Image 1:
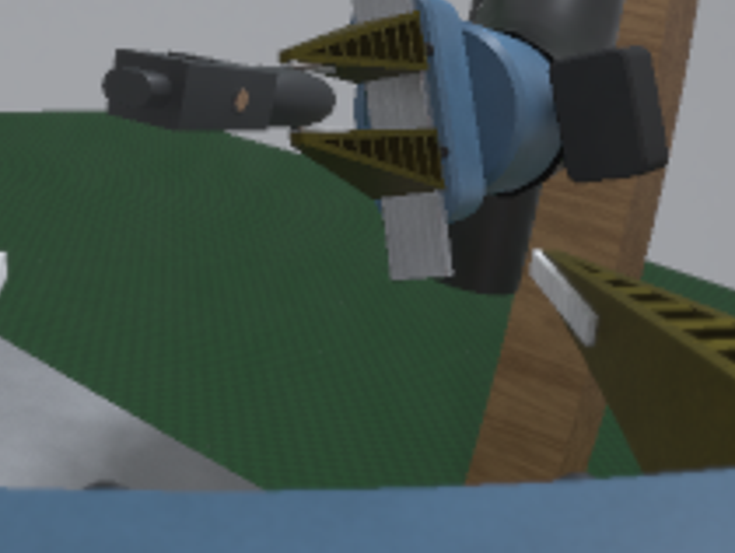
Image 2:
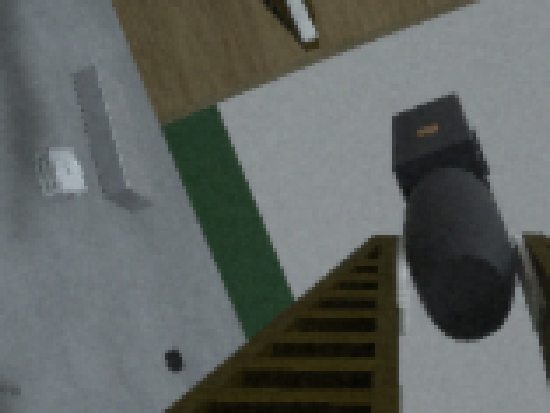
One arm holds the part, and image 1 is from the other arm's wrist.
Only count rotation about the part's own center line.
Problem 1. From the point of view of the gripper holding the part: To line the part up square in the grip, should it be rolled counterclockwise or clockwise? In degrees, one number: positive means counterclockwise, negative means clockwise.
-21
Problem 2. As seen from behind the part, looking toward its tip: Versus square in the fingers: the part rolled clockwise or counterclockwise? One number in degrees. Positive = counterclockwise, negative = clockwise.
+21
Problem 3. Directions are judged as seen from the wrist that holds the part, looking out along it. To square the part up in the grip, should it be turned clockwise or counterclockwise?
Clockwise
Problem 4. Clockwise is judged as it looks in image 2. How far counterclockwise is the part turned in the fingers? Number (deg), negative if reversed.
+21
